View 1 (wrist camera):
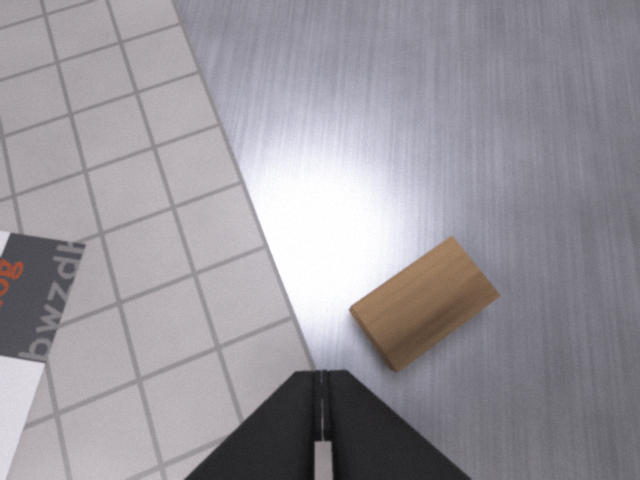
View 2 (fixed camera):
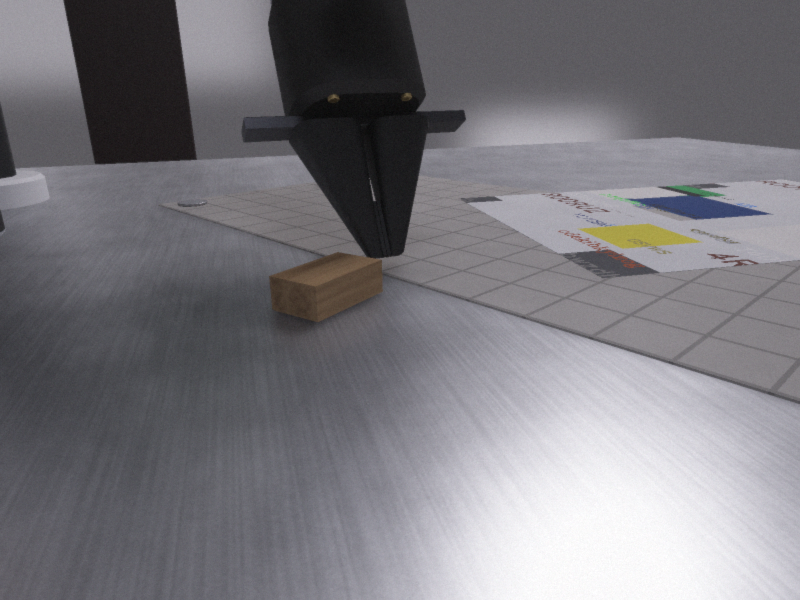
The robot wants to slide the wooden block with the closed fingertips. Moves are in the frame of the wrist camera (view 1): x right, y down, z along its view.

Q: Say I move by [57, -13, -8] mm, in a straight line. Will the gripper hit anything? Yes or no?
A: Yes

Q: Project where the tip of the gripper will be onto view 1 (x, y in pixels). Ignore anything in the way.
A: [515, 340]
